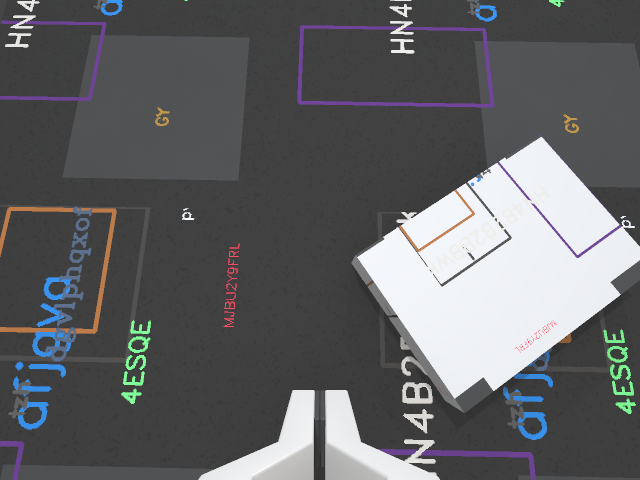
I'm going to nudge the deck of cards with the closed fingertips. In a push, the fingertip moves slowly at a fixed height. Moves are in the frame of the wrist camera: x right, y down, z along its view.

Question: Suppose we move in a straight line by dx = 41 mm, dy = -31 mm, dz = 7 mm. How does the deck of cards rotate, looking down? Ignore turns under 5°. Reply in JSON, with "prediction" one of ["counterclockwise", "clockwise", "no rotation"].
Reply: {"prediction": "no rotation"}
